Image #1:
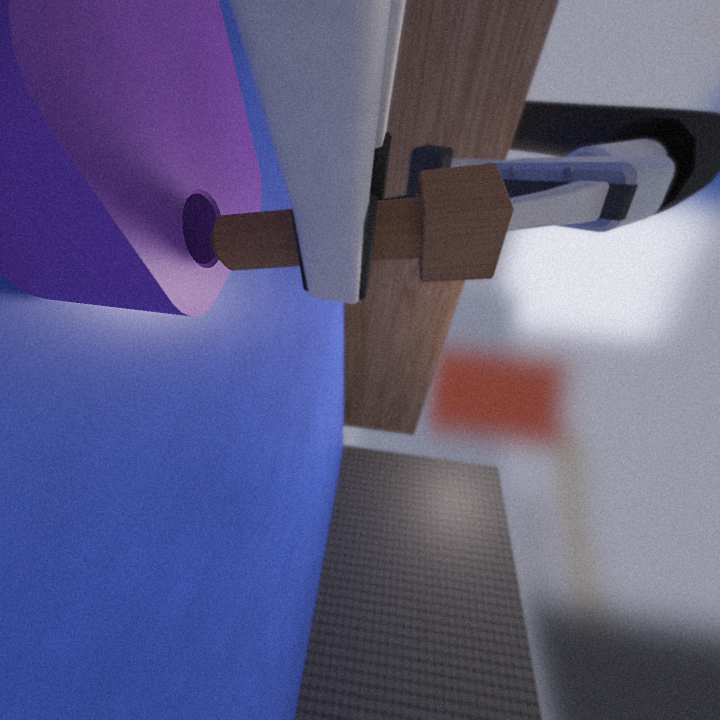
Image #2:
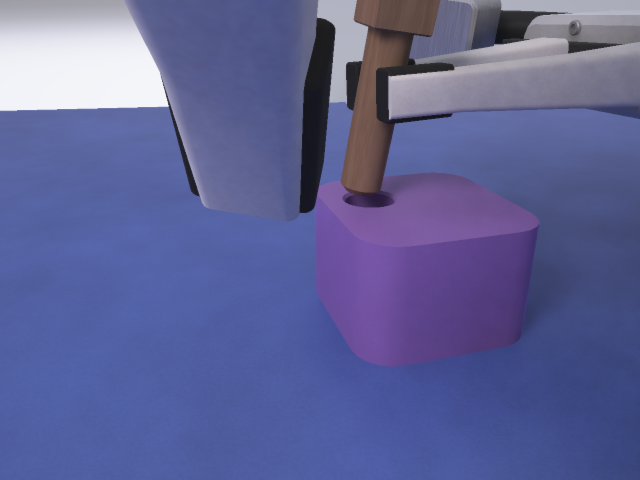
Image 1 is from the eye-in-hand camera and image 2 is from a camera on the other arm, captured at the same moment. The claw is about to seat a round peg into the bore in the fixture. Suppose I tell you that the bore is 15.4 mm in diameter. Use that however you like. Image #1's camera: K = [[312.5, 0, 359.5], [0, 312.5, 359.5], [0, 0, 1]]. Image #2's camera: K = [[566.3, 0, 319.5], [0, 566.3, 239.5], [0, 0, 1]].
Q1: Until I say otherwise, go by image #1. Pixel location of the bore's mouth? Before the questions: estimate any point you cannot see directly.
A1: (205, 230)
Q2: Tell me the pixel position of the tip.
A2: (221, 244)
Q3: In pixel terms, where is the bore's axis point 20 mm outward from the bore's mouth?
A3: (288, 239)
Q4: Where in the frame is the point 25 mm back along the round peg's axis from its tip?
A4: (321, 236)
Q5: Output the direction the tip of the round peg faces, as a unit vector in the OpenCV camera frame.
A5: [-0.99, 0.02, 0.13]
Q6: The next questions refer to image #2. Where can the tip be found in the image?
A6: (359, 190)
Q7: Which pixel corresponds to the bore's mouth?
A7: (369, 198)
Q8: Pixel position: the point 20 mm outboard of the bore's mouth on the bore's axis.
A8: (371, 134)
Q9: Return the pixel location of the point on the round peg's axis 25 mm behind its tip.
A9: (375, 110)
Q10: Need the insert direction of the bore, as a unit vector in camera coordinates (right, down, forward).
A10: [0.01, 0.92, 0.39]
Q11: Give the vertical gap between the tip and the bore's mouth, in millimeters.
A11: 2.7
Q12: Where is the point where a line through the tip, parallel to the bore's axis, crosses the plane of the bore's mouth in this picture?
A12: (359, 199)
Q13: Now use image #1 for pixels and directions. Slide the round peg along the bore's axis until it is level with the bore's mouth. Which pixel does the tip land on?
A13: (210, 243)
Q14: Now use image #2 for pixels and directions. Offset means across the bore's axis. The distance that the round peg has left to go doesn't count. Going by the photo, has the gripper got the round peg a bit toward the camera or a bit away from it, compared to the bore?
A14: A bit toward the camera, 1.0 mm.
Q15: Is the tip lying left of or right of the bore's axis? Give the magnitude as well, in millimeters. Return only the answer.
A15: 3.2 mm left
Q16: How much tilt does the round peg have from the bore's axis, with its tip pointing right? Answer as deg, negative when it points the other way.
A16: -9
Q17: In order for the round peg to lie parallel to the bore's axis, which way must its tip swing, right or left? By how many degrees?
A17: 9° right
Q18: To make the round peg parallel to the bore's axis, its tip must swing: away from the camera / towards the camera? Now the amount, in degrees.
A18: 2° towards
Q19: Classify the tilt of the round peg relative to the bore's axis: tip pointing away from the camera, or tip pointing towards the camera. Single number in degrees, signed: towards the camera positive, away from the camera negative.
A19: -2
